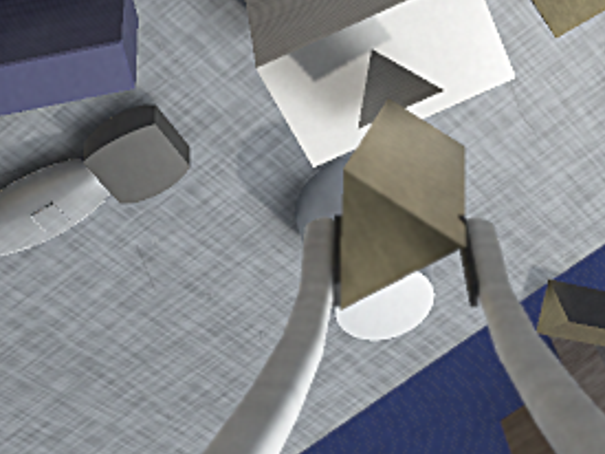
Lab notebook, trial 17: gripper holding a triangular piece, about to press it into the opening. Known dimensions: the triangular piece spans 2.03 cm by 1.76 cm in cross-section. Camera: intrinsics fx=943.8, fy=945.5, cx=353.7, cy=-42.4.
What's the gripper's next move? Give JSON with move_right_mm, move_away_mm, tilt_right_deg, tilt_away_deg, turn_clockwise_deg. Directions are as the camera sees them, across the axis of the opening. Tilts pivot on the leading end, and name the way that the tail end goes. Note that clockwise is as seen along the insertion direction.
{"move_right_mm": -0.4, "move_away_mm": -2.4, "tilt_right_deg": 6, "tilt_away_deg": 33, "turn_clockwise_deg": 5}

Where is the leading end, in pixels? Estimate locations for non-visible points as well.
(413, 143)

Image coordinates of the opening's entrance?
(391, 90)

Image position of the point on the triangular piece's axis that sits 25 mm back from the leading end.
(406, 165)

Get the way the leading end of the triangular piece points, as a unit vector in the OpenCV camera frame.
[0.12, 0.02, 0.99]

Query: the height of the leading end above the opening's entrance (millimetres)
18.0

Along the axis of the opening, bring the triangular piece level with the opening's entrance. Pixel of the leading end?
(396, 97)

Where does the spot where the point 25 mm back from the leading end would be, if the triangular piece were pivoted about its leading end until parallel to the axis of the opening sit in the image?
(441, 221)
